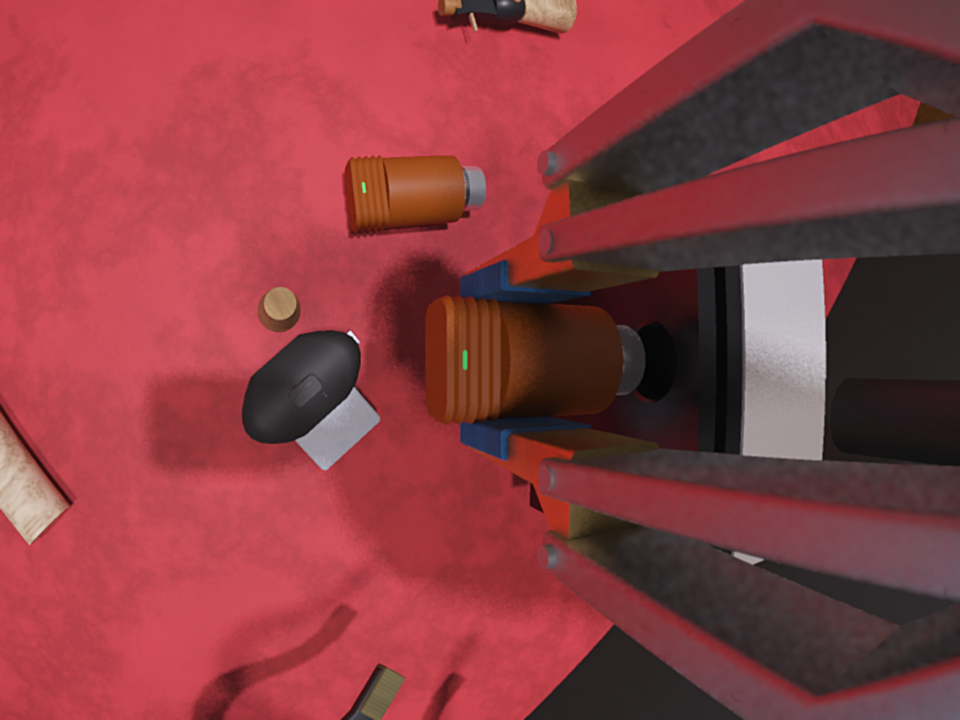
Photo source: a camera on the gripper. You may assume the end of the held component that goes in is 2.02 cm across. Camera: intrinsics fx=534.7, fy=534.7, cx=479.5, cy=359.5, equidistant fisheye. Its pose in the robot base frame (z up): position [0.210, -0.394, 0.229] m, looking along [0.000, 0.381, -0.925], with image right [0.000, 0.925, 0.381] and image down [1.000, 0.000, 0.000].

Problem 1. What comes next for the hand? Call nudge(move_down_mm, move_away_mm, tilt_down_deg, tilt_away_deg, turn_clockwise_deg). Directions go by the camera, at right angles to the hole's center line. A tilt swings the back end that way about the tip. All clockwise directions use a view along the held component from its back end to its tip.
nudge(0.5, -0.4, 0, 0, 0)
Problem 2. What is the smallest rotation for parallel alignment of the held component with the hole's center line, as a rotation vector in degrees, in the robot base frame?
[0, 0, 0]
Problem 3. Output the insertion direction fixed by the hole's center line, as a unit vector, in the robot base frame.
[0.00, 1.00, 0.00]
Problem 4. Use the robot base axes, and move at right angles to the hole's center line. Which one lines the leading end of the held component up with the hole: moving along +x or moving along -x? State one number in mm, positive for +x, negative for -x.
0.5
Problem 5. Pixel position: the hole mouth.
(649, 361)
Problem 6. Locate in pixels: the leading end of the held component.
(624, 360)
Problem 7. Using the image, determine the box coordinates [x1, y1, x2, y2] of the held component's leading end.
[605, 327, 645, 392]
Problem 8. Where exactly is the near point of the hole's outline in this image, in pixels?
(674, 361)
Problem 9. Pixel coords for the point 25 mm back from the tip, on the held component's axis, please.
(551, 360)
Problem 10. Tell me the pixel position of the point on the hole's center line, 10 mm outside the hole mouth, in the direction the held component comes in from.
(623, 361)
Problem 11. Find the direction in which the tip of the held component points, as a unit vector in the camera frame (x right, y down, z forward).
[0.92, 0.00, 0.38]
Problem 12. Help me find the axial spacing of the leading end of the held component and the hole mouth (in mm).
9.2
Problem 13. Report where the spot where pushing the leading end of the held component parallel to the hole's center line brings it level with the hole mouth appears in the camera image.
(648, 360)
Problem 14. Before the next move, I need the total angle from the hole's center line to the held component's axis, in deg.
0
